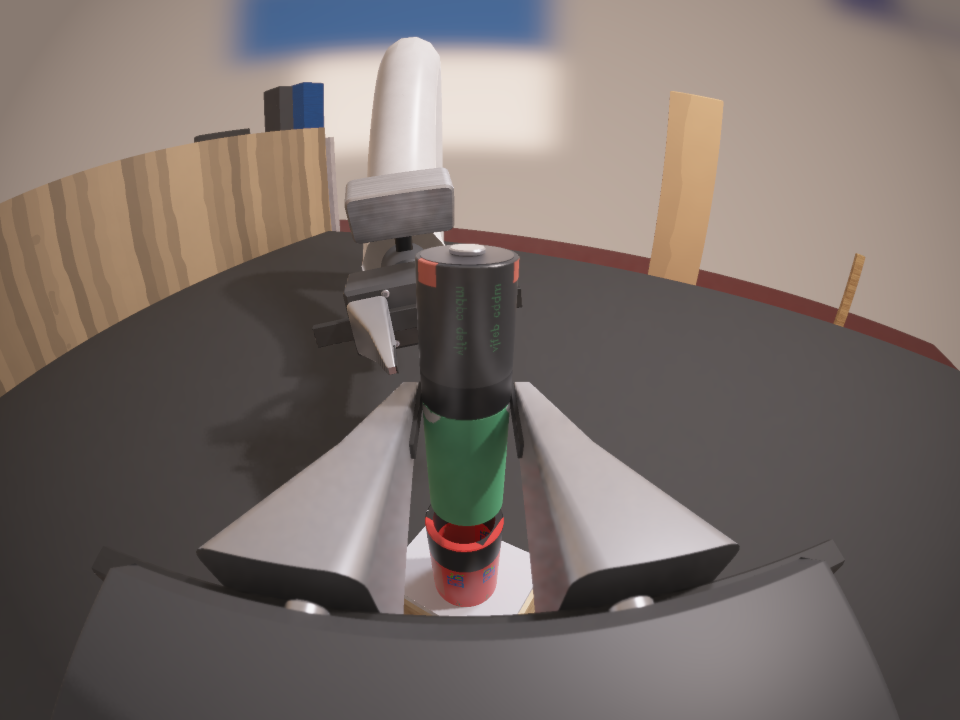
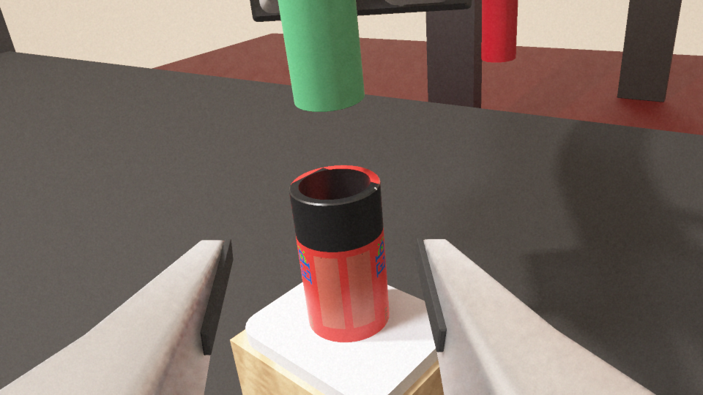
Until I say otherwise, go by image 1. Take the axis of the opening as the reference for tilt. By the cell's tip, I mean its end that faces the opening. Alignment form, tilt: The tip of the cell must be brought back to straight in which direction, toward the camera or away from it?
The tip must be brought back 4° away from the camera.
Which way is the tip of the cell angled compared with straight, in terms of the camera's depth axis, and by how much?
Toward the camera, 4°
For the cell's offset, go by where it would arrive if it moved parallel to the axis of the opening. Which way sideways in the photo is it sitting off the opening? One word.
right
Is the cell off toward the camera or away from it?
toward
